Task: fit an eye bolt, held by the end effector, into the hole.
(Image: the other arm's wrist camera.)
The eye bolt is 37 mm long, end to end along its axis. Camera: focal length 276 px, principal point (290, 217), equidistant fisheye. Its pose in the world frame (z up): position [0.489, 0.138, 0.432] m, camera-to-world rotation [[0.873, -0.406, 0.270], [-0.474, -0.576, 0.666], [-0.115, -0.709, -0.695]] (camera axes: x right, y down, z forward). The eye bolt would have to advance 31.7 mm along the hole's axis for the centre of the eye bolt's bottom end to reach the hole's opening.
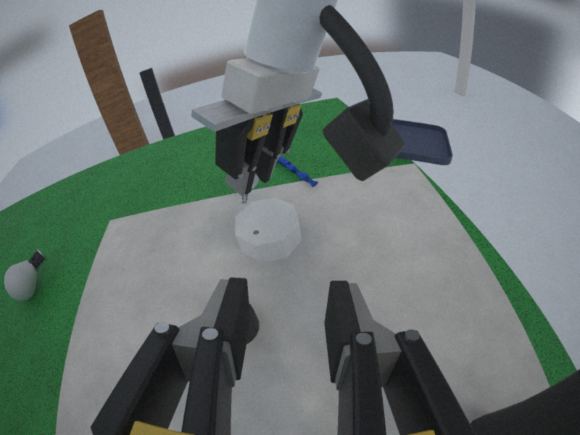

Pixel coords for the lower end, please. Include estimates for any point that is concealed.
(243, 201)

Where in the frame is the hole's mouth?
(256, 232)

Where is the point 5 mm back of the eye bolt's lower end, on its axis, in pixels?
(244, 198)

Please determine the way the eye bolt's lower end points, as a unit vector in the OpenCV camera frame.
[-0.26, 0.66, 0.70]

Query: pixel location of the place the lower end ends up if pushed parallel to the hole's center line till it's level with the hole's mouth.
(250, 224)

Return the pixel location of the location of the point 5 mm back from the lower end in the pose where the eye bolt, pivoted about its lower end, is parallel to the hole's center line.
(242, 198)

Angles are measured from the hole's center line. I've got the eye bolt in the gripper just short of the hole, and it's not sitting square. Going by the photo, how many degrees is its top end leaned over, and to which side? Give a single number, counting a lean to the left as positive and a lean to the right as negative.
-20°

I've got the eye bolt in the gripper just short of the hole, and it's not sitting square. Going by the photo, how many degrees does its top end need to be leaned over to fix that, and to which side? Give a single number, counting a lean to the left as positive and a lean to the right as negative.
20°

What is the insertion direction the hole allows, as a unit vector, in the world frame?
[0.00, 0.00, -1.00]

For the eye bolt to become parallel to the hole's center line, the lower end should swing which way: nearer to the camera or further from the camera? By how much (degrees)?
Hard to tell from this view: probably between 25° nearer and 12° further. I'd look again from closer, or from another side.

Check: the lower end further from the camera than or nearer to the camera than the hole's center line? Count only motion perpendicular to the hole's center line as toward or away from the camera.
further

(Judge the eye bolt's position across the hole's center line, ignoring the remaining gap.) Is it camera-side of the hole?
No.

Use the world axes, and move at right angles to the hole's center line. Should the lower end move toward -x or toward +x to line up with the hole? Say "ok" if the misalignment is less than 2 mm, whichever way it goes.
ok

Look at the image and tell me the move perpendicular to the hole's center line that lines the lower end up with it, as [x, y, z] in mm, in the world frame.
[0.4, -14.1, 0.0]
